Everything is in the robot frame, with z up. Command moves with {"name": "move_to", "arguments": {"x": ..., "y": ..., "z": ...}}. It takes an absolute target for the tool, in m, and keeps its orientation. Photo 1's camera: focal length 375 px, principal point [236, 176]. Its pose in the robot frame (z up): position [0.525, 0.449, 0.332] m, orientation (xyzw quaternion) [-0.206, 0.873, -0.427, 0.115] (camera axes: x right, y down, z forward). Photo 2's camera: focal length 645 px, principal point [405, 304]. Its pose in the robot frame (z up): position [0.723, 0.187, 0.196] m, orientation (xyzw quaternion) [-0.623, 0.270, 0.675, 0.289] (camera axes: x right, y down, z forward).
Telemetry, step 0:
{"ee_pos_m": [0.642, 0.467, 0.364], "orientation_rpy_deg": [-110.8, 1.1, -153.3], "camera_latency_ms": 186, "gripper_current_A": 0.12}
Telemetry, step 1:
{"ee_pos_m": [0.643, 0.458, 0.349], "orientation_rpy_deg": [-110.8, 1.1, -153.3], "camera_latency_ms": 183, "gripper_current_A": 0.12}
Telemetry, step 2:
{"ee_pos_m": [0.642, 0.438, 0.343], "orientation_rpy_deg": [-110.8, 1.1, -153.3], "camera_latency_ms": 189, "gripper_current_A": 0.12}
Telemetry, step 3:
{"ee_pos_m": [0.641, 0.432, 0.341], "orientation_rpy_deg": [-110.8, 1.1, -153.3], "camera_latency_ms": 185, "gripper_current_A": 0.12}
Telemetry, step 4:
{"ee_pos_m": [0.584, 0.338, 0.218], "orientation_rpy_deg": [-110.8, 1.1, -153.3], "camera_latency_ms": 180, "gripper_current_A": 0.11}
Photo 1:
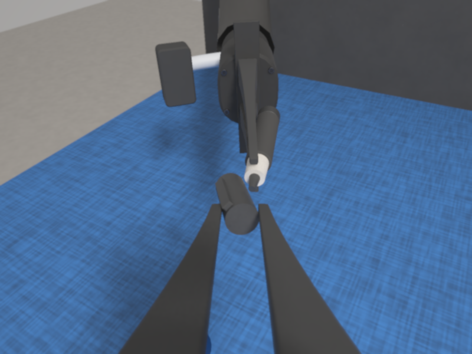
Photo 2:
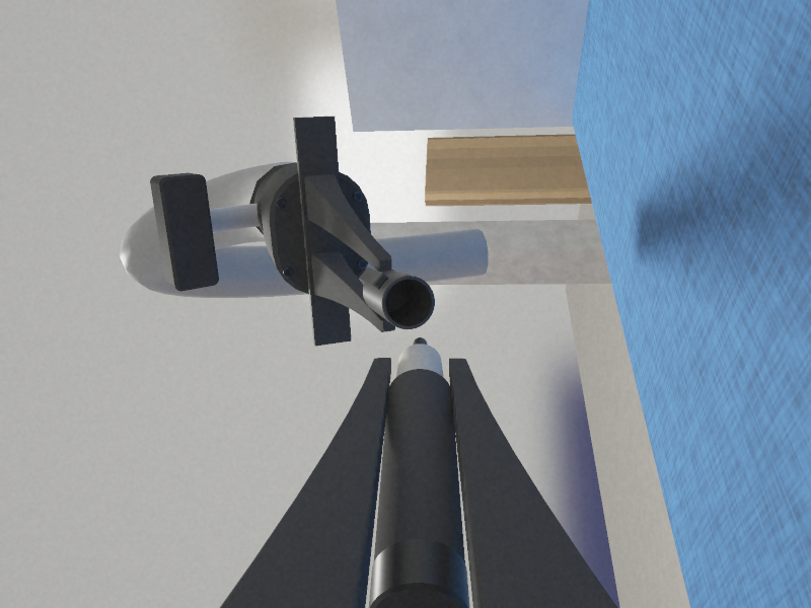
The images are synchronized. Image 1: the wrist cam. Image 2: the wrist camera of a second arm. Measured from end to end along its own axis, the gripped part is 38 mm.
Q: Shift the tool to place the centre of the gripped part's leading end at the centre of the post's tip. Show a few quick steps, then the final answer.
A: Now at [0.584, 0.338, 0.218]
Move by [-0.010, -0.006, -0.003]
x: 0.584 - 0.010 = 0.574
y: 0.338 - 0.006 = 0.332
z: 0.218 - 0.003 = 0.215
Answer: {"name": "move_to", "arguments": {"x": 0.574, "y": 0.332, "z": 0.215}}
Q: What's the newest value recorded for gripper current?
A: 0.11 A
